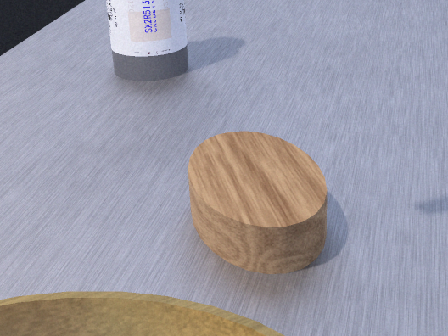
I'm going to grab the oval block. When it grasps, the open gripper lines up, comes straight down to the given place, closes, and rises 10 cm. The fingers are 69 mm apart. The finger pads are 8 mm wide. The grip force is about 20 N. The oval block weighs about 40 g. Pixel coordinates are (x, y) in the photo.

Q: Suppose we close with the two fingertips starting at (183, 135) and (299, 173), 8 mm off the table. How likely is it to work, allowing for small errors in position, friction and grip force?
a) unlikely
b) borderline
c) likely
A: a
